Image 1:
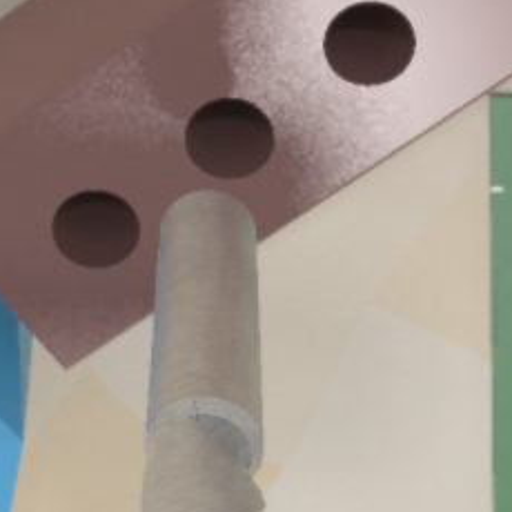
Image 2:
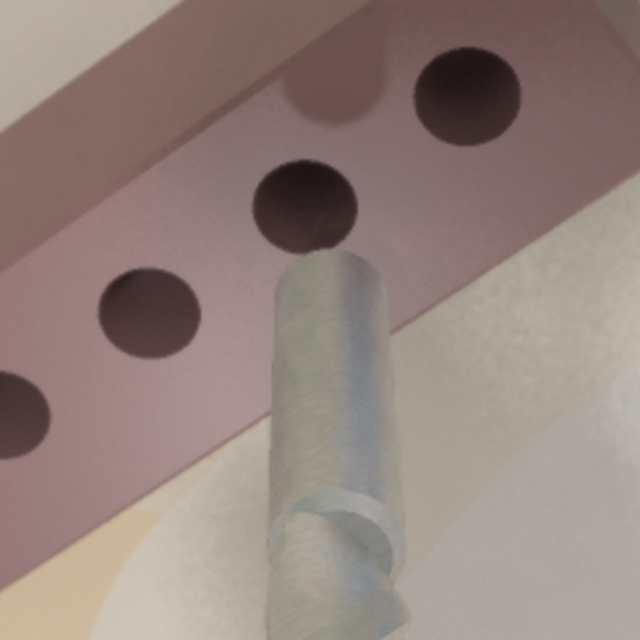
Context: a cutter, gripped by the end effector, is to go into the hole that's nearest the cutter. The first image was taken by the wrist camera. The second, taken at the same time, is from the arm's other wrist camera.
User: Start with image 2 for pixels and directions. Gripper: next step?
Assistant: Shift the cutter 2.7 mm left and 1.1 mm away from the camera. Then guide it straight in.
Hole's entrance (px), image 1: (229, 138)
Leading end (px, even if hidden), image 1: (208, 228)
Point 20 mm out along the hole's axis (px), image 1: (231, 215)
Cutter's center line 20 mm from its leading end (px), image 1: (206, 323)
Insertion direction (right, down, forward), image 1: [0.03, -0.32, 0.95]
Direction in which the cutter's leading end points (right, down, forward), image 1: [0.04, -0.32, 0.95]
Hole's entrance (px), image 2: (305, 207)
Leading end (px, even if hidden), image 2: (330, 294)
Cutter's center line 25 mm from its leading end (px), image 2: (334, 436)
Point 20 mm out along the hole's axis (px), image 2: (303, 299)
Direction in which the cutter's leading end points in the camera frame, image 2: [0.02, -0.32, 0.95]
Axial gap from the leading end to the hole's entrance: 21.1 mm
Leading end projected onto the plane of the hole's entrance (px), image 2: (330, 198)
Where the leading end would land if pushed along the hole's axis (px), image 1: (208, 146)
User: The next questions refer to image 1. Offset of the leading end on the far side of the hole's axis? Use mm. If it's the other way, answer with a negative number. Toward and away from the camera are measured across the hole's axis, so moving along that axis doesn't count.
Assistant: 1.1
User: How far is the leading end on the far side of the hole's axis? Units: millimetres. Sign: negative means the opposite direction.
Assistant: 1.1
